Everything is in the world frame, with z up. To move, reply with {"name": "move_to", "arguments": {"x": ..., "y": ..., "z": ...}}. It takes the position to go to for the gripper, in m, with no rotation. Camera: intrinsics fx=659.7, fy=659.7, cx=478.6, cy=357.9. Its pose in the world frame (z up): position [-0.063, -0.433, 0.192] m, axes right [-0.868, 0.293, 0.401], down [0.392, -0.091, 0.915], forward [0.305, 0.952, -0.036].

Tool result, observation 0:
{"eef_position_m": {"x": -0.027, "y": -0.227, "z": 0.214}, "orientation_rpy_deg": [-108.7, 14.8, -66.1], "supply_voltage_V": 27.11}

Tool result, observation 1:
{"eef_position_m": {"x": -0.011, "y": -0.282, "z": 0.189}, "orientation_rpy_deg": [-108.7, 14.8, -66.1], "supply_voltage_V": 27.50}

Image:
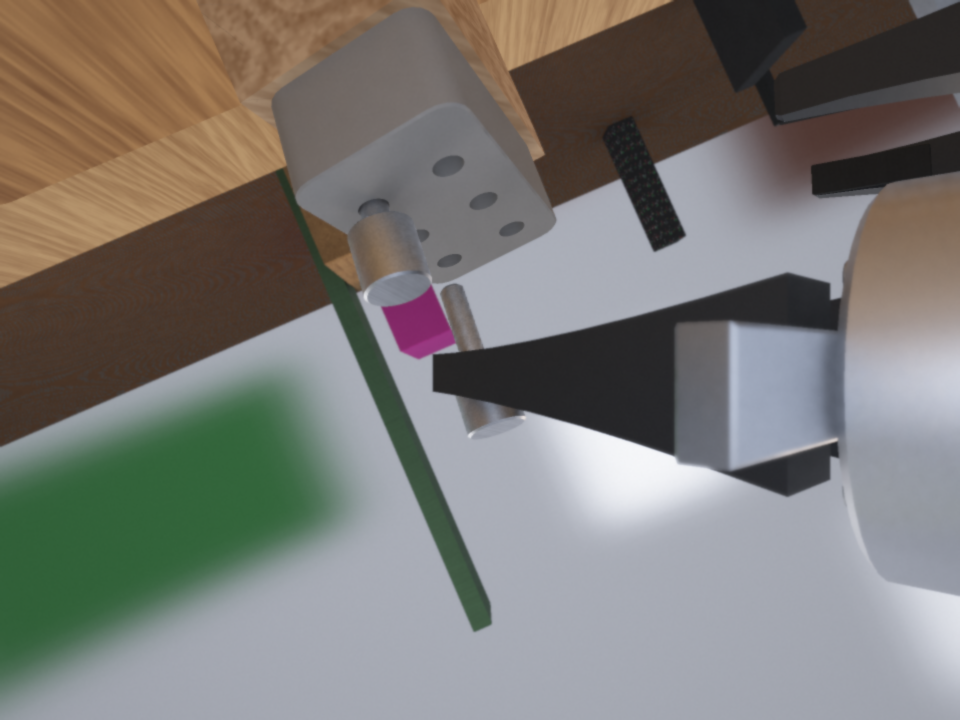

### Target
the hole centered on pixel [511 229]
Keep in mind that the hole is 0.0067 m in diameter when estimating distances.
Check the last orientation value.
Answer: [-108.7, 14.8, -66.1]
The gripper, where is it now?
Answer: {"x": -0.011, "y": -0.282, "z": 0.189}
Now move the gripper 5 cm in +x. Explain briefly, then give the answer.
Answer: Now at {"x": -0.011, "y": -0.282, "z": 0.189}
Move by {"x": 0.050, "y": 0.000, "z": 0.000}
x: -0.011 + 0.050 = 0.039
y: -0.282 + 0.000 = -0.282
z: 0.189 + 0.000 = 0.189
Final answer: {"name": "move_to", "arguments": {"x": 0.039, "y": -0.282, "z": 0.189}}
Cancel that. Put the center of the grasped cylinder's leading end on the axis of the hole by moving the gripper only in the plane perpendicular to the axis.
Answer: {"name": "move_to", "arguments": {"x": -0.030, "y": -0.277, "z": 0.190}}
